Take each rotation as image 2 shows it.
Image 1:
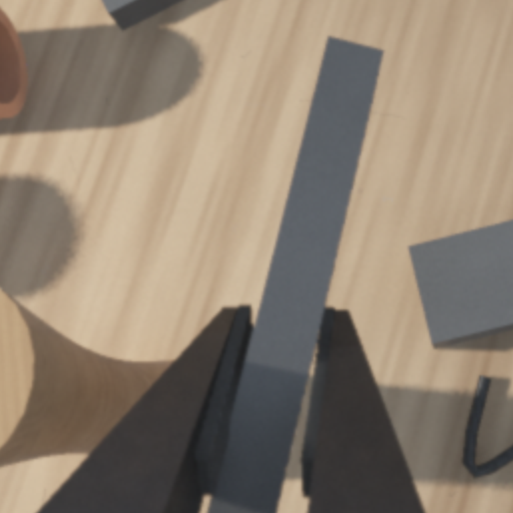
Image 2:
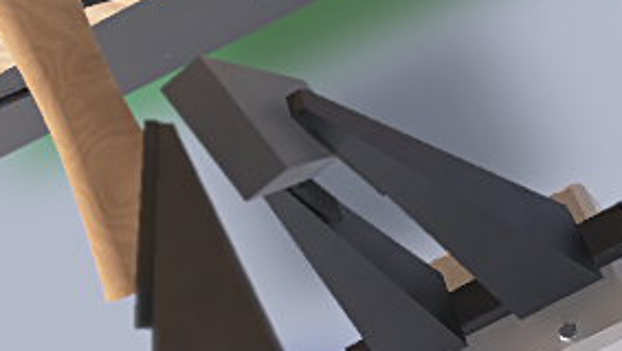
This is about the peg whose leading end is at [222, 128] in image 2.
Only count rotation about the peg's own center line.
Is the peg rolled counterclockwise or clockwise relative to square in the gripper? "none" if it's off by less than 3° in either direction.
counterclockwise
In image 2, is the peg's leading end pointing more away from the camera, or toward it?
toward
